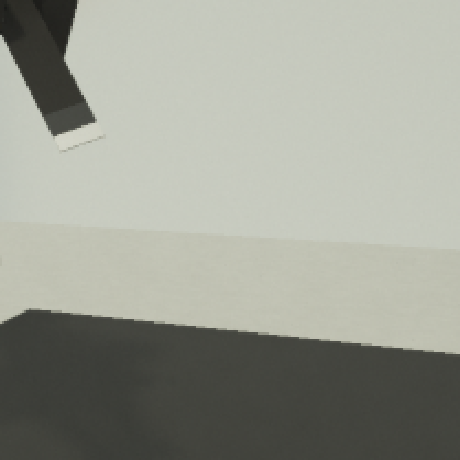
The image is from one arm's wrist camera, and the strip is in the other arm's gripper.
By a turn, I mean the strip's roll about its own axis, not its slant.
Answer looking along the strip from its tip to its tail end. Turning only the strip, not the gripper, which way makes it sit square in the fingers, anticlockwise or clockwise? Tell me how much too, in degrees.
18° clockwise

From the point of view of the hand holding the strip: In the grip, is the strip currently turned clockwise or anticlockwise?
Clockwise

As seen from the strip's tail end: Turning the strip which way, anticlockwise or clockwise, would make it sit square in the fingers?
Anticlockwise

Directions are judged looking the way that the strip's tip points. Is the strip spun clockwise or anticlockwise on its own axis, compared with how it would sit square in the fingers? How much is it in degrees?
18° clockwise
